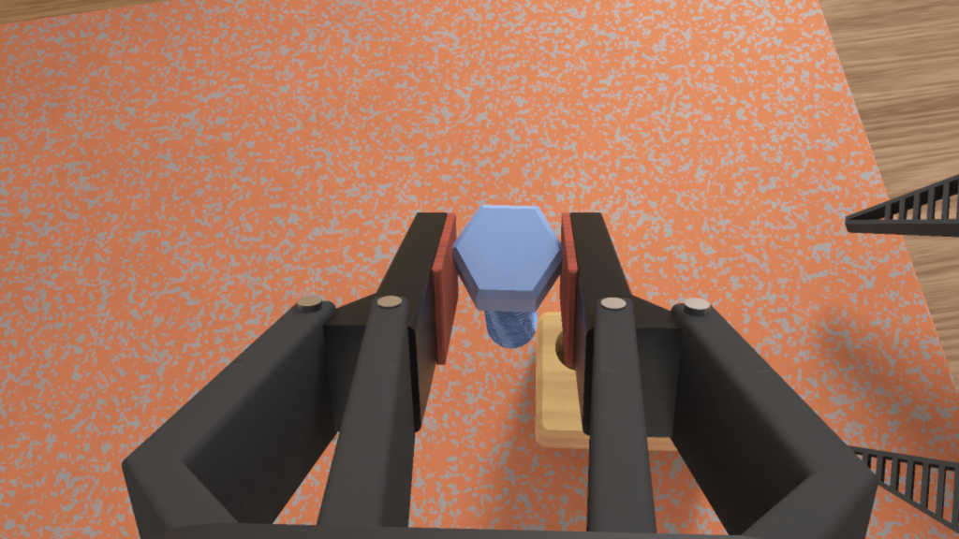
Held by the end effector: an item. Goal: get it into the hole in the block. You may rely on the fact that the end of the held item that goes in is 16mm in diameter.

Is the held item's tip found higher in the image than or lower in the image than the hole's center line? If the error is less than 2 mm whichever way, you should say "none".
Lower
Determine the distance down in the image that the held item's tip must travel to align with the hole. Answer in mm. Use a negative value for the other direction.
-2.8
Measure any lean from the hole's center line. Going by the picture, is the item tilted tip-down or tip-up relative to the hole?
tip-down
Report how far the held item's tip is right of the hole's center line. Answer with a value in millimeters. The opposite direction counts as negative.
-24.2
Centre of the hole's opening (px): (579, 347)
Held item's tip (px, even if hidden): (511, 325)
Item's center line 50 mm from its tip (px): (508, 263)
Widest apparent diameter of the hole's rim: 48 px
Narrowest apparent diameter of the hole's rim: 46 px
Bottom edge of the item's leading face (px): (511, 347)
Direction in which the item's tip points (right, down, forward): [0.05, 0.39, 0.92]
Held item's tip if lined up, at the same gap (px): (588, 316)
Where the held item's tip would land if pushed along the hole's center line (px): (512, 355)
